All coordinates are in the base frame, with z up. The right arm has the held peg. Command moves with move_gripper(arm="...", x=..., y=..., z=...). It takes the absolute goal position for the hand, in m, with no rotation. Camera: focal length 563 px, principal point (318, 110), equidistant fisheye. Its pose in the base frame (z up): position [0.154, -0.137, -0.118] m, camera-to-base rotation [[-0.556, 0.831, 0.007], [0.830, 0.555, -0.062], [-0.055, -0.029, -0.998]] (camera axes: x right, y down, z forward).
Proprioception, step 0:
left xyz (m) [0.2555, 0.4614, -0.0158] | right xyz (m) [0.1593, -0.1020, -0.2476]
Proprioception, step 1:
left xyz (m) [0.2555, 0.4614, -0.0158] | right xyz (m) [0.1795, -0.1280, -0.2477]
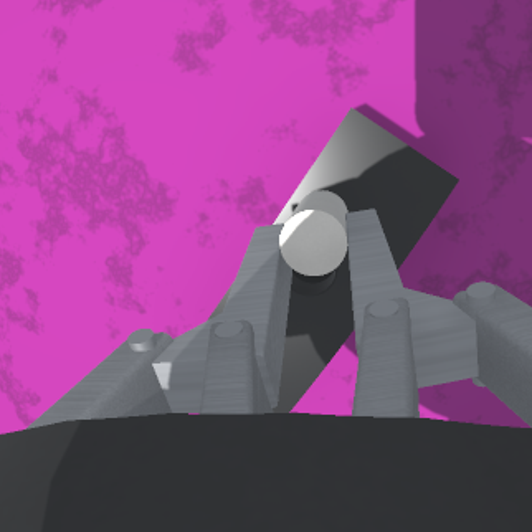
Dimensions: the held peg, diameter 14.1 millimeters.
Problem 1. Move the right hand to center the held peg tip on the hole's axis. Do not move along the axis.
move_gripper(arm="right", x=0.1947, y=-0.1221, z=-0.2477)
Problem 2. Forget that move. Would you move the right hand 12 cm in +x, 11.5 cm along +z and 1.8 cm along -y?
move_gripper(arm="right", x=0.2995, y=-0.1460, z=-0.1327)
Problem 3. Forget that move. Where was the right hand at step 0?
[0.1593, -0.1020, -0.2476]
